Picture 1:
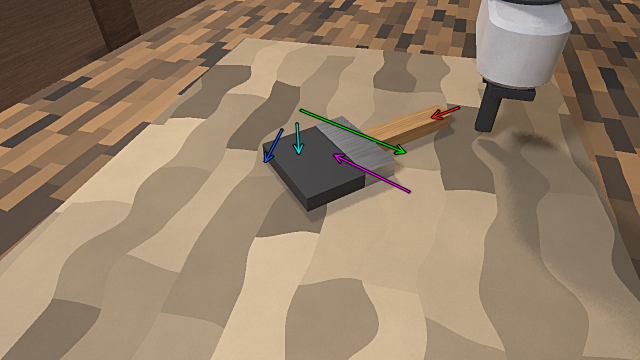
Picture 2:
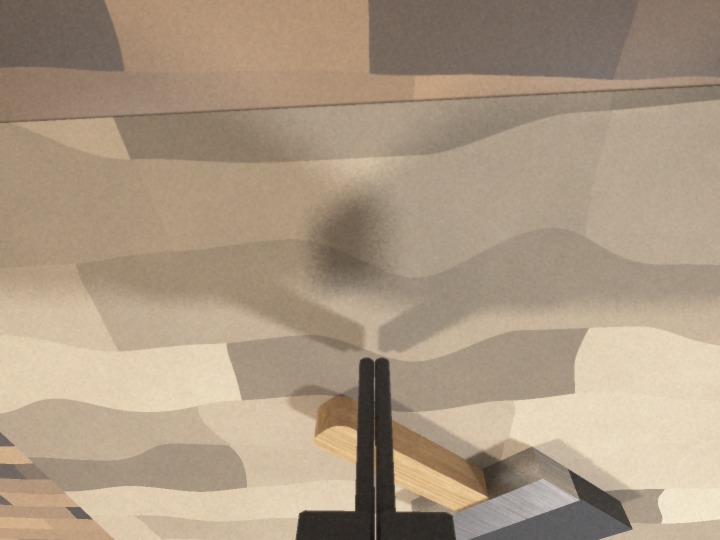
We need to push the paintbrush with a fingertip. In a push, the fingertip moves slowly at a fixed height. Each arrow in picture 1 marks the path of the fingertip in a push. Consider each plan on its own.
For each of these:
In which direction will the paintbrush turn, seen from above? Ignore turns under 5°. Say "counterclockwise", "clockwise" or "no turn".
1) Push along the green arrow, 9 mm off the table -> clockwise
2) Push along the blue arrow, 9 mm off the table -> counterclockwise
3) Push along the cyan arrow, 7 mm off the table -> counterclockwise
